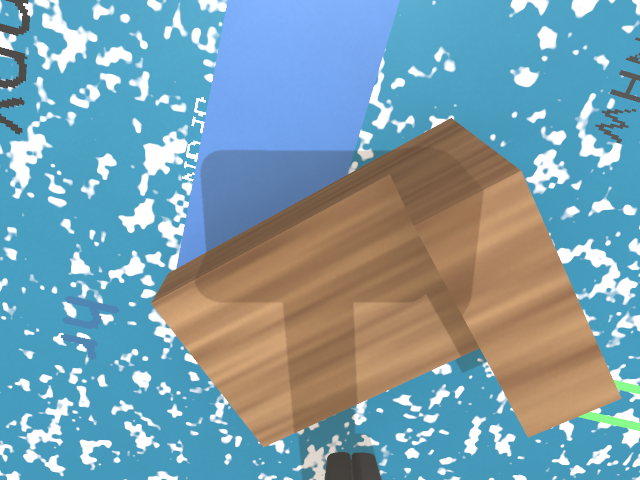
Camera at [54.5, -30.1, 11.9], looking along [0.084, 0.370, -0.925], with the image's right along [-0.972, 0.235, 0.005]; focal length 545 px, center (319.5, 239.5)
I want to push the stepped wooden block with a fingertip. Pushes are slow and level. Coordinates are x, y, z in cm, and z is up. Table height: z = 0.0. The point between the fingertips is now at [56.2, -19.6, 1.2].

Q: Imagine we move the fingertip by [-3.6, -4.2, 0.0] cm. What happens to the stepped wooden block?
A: It slides, and turns counterclockwise by about 15° (seen from above).
